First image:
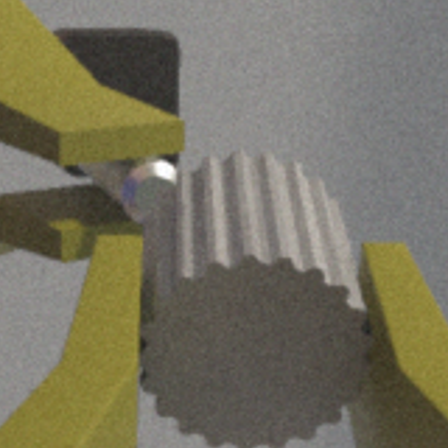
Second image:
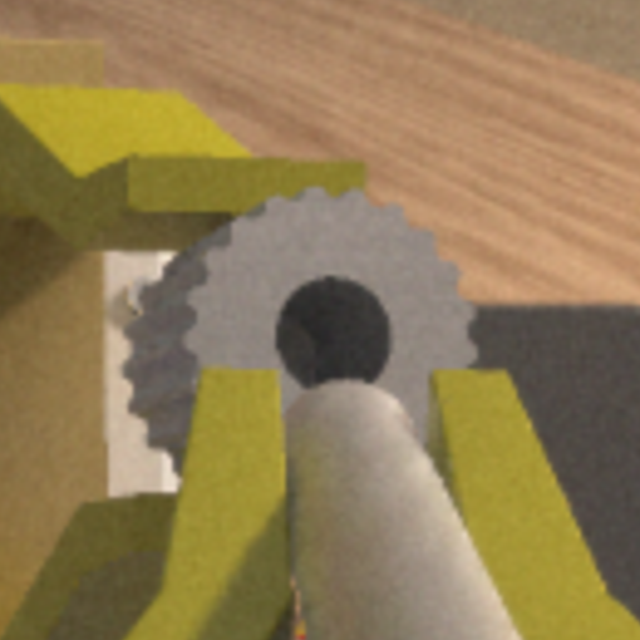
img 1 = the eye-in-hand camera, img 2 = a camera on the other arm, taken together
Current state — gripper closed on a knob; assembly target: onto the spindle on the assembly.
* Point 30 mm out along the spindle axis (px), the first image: [230, 259]

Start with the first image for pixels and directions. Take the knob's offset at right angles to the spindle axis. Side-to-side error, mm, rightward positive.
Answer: 1.7 mm
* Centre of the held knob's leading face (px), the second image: [334, 336]

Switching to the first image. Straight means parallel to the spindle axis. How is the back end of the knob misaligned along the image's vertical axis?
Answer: Tilted down
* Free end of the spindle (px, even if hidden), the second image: [343, 446]
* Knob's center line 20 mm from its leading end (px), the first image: [254, 344]
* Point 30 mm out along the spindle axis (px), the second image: [313, 357]

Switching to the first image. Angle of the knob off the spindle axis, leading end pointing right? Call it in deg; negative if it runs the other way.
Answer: 15.5

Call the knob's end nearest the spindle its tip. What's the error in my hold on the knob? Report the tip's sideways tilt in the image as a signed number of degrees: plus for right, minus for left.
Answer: 15.5°
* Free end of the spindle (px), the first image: [156, 196]
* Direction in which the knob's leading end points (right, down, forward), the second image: [0.30, -0.26, -0.92]

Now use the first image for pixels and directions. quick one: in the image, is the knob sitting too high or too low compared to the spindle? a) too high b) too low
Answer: a

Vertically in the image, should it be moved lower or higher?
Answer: Lower
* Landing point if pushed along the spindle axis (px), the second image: [367, 417]
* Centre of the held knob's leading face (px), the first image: [243, 243]
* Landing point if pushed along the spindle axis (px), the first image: [169, 185]
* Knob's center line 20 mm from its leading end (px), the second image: [260, 363]
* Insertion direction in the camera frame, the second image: [0.07, 0.00, -1.00]

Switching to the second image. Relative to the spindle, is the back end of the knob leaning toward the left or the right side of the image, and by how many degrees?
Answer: Toward the left side, 13.2 degrees

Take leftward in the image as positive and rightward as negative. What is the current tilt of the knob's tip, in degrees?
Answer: -13.2°

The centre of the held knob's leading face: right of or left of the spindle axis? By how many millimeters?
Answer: Right, 1.4 mm
